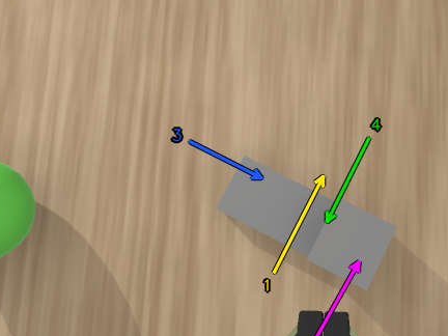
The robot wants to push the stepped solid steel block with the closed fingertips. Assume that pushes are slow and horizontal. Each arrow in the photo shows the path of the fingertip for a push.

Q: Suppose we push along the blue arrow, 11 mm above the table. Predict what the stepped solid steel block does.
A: It slides along with almost no turn.
